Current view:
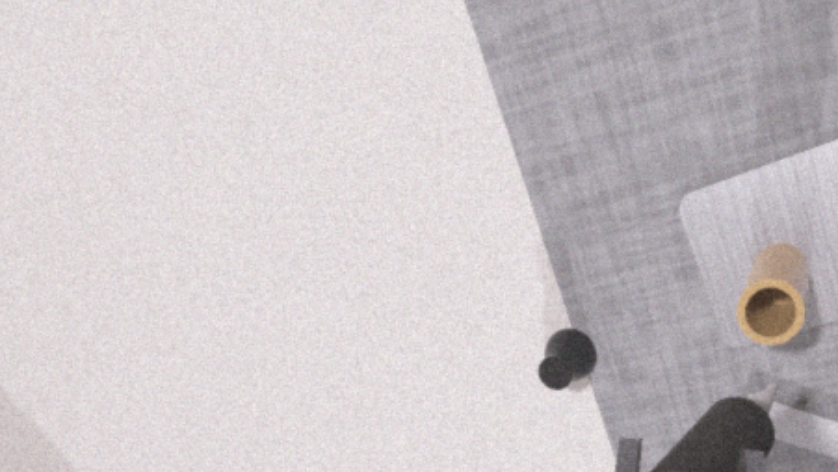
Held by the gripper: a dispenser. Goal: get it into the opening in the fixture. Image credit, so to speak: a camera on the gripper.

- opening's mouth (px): [770, 312]
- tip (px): [774, 386]
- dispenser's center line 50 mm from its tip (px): [721, 453]
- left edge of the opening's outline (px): [745, 307]
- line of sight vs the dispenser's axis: 23.5°
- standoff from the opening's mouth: 22.7 mm
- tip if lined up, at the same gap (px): [764, 336]
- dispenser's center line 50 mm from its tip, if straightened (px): [759, 465]
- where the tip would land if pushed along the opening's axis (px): [779, 359]

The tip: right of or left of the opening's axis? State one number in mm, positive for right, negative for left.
5.6

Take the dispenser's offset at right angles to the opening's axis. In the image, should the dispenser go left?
Yes

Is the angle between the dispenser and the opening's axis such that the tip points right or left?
right

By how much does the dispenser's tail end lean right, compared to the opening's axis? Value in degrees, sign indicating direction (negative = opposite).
-10.9

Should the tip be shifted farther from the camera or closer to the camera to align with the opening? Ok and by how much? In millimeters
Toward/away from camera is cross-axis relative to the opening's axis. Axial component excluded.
closer, 14.3 mm
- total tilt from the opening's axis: 10.9°
